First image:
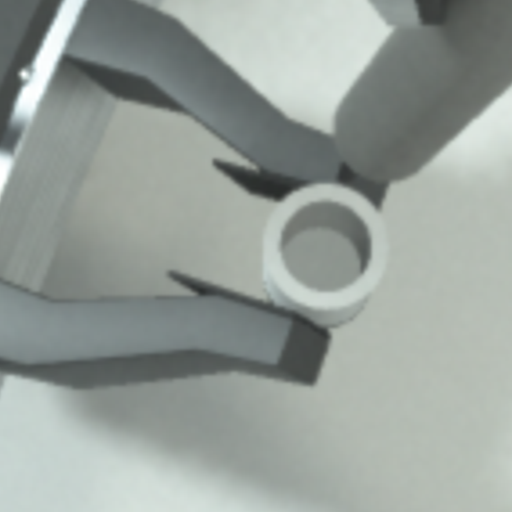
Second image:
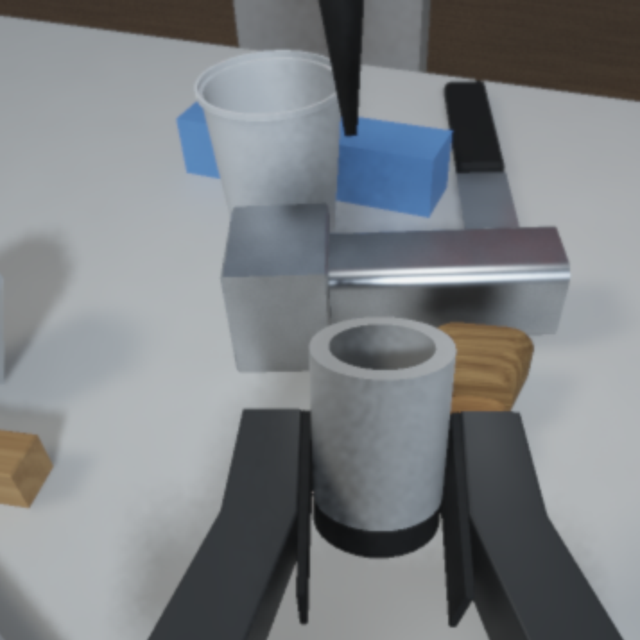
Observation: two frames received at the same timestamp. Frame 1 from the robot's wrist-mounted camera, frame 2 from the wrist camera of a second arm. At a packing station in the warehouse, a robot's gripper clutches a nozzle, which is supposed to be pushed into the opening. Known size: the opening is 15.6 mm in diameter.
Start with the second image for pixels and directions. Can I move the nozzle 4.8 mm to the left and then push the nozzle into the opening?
Not yet. That move goes the wrong way. Tilt the nozzle's tail end 5° to the right and 8° toward the viewer, pivoting on its tip. Shift the nozzle 4.8 mm to the right. Then slide it straight in.
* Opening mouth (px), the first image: (326, 246)
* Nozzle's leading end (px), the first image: (341, 179)
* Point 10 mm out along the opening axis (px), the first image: (329, 235)
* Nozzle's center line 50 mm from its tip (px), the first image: (436, 72)
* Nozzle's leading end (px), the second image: (351, 136)
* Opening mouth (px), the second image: (382, 345)
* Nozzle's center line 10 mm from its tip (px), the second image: (344, 45)
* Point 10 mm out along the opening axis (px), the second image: (384, 280)
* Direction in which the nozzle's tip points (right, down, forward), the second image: [0.09, 0.91, 0.40]
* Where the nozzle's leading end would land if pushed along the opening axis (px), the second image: (349, 348)
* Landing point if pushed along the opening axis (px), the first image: (331, 217)
